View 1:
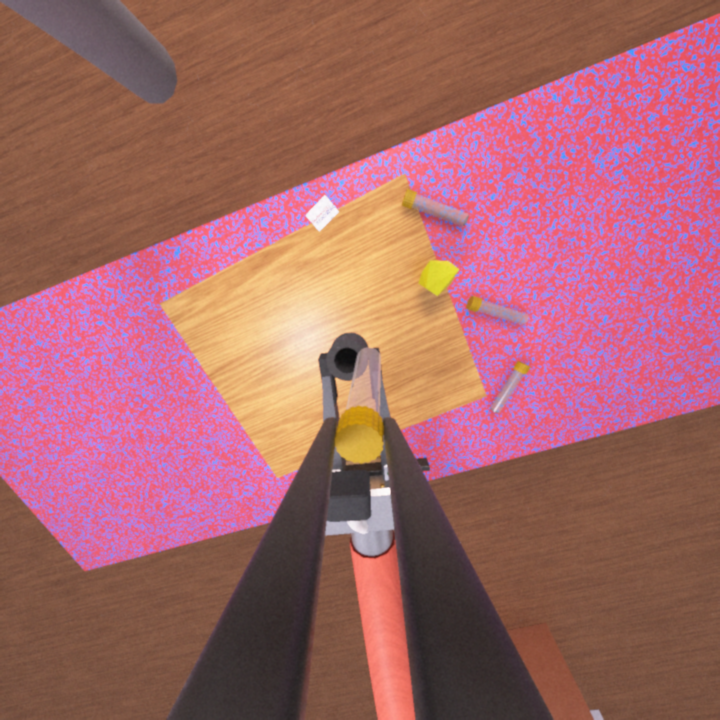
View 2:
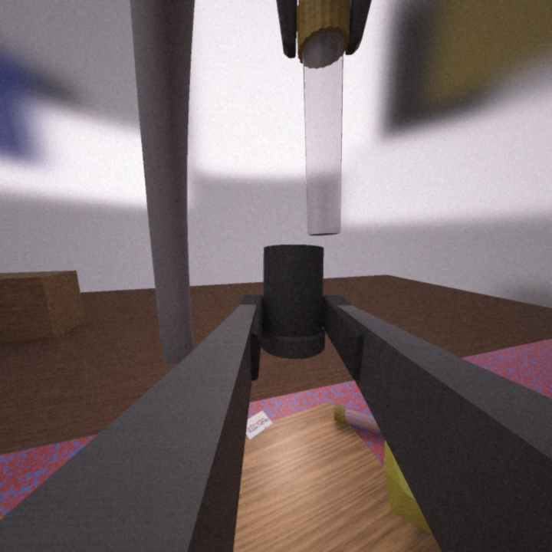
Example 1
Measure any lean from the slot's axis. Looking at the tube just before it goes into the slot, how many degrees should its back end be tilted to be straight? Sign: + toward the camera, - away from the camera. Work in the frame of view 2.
-15°
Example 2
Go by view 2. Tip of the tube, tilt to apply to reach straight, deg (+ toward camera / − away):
15°
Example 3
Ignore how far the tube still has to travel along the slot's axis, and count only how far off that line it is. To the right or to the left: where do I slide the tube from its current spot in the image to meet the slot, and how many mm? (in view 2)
To the left, 16.2 mm
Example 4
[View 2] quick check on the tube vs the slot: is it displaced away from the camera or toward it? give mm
away from the camera, 4.8 mm
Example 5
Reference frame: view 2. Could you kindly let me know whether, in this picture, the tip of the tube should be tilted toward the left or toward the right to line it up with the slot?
The tip should be tilted toward the left.
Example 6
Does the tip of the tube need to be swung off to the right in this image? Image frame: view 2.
No.
